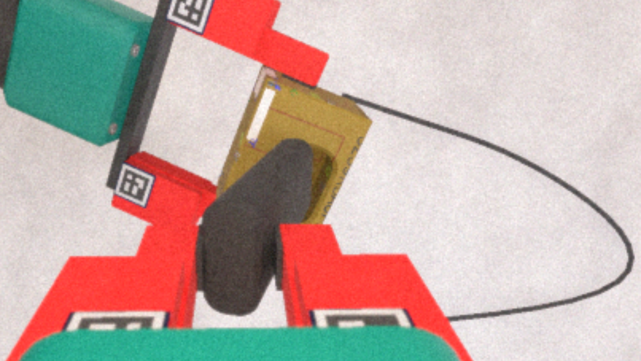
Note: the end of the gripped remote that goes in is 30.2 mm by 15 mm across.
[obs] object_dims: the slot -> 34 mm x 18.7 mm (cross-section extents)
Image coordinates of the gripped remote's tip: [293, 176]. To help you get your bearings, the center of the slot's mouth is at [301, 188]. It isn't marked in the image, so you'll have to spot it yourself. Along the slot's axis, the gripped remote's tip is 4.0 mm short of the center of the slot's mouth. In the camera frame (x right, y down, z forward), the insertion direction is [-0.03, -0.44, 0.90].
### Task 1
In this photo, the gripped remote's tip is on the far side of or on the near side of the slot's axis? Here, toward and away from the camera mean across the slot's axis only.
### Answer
Near side
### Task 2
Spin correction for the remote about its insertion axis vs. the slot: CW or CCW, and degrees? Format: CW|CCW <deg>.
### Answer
CW 21
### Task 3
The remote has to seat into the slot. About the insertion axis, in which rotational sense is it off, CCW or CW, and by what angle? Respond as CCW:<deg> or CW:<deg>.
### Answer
CCW:21
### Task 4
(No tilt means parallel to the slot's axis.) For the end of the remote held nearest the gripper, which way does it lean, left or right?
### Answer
left
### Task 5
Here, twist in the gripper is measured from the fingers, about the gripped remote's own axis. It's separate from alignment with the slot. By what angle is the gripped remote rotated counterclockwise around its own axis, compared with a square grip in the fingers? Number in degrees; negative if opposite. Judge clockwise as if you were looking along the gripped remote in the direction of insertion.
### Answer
-1
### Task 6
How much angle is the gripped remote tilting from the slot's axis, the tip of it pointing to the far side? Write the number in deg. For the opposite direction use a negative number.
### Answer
10
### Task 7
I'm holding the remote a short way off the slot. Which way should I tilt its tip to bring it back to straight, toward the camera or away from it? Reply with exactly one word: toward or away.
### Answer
toward
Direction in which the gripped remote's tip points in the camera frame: [0.24, -0.35, 0.91]
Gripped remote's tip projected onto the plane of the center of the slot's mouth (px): [292, 172]
